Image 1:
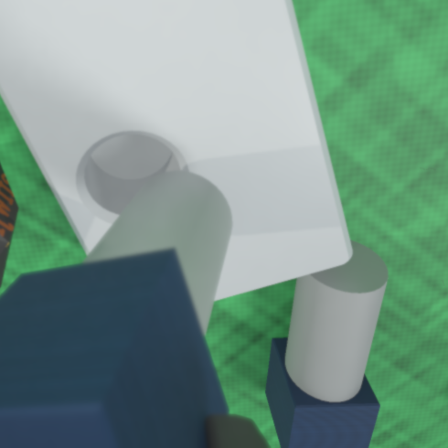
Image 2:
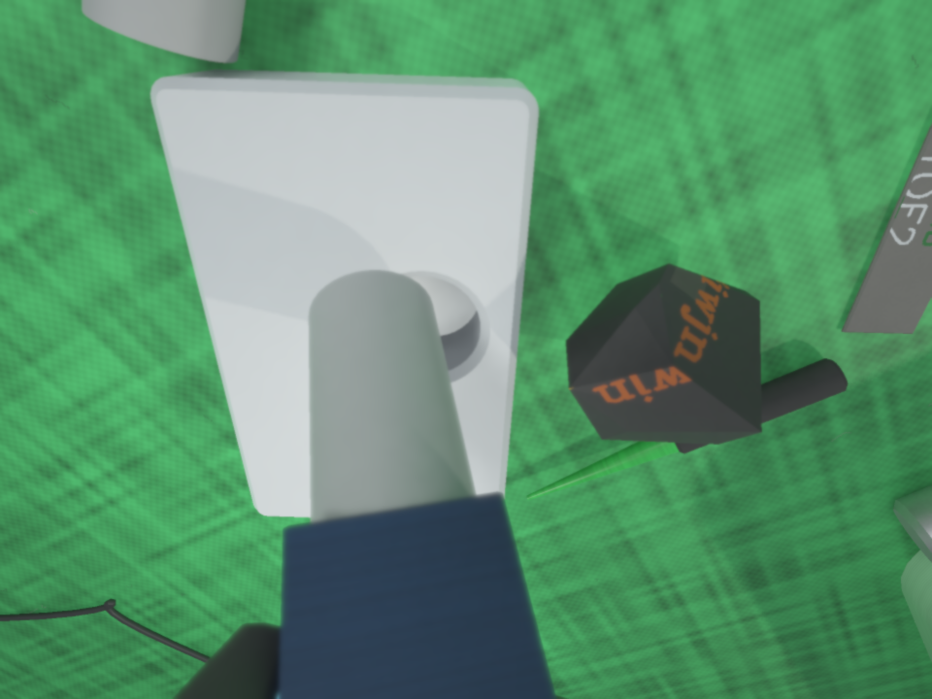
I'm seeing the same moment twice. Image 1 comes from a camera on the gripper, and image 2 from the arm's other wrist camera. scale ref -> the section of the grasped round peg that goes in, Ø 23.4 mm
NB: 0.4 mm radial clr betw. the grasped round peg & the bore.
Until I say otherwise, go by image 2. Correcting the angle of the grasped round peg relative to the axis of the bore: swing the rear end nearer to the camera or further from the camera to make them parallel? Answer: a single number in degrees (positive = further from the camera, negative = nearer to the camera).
-14
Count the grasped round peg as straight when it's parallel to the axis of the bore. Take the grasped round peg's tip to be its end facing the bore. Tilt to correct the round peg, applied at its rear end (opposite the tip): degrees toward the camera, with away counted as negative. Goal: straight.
14°
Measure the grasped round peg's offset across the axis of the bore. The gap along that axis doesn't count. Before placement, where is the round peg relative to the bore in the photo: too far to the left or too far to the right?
It's too far to the left.
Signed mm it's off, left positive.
10.7 mm
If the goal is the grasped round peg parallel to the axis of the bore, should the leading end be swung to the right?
Yes
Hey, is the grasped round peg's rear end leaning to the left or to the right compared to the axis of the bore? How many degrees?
Right, 17 degrees
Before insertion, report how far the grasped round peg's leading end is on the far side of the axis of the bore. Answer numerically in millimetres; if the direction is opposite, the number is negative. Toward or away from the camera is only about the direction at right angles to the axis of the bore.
-5.5
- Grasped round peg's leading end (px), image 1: (181, 218)
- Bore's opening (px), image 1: (132, 181)
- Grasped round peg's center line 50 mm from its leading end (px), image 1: (110, 360)
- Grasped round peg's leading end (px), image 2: (372, 317)
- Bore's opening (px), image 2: (424, 332)
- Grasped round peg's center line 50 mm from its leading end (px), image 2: (405, 588)
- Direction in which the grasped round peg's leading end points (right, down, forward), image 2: [-0.20, -0.74, 0.64]
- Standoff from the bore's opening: 9.2 mm
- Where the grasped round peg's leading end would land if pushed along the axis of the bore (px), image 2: (380, 296)
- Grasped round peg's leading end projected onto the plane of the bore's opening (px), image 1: (177, 195)
